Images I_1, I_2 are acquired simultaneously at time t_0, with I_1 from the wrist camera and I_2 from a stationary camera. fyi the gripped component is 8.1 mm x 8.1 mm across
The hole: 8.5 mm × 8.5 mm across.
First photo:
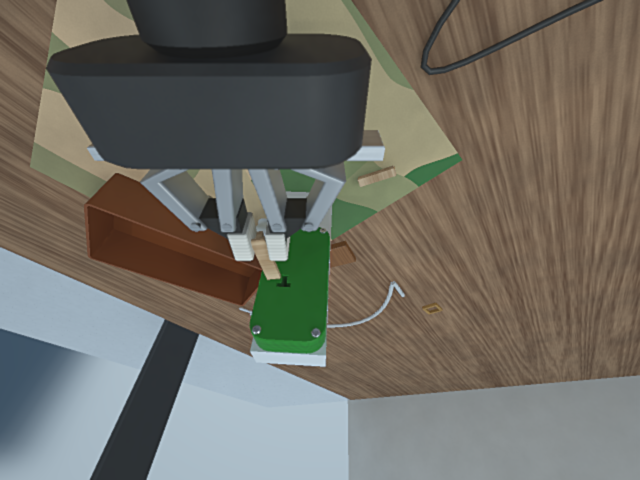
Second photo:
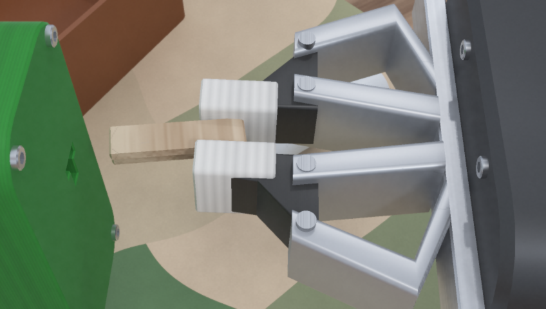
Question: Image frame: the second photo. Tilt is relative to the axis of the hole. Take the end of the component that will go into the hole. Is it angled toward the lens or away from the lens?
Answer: Toward the lens

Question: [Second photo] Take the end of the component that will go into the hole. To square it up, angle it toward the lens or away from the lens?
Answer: Away from the lens

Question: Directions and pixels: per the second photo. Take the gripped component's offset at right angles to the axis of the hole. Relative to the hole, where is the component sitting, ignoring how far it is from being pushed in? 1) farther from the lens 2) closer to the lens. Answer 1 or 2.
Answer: 1

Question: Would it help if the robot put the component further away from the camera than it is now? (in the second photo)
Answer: No

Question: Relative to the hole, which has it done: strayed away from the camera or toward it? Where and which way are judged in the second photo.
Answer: away

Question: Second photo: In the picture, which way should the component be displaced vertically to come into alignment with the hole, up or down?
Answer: Down

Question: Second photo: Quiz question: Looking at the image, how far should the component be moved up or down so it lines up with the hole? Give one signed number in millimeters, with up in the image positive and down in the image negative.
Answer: -4.4 mm

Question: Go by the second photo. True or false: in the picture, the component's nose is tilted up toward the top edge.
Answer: False
